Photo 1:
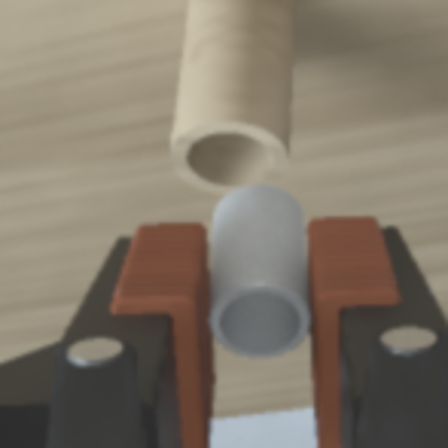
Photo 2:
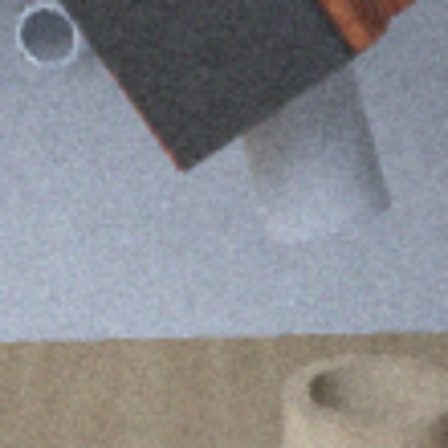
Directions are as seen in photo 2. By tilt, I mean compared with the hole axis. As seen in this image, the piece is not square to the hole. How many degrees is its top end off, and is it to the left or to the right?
16 degrees, to the left
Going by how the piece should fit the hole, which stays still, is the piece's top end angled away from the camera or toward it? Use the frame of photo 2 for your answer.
The top end is angled 8 degrees away from the camera.
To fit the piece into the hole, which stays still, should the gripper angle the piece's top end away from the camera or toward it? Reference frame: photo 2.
Angle the top end 8 degrees toward the camera.
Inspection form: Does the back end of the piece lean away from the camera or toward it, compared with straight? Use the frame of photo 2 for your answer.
The back end leans 8° away from the camera.
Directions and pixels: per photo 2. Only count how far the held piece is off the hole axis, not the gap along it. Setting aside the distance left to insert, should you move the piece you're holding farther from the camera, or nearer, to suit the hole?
Nearer
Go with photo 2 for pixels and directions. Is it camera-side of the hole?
No.
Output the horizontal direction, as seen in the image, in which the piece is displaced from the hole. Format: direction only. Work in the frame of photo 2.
left
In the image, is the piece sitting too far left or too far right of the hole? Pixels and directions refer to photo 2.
Left
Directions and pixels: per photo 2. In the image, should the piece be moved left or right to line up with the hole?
Right
